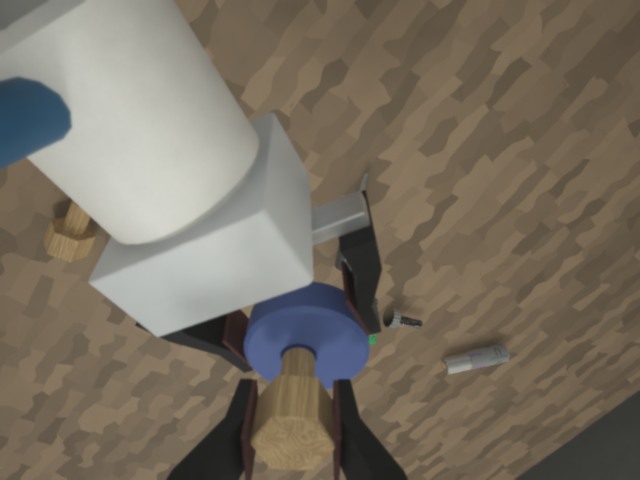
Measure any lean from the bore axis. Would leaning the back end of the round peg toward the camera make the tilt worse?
Yes
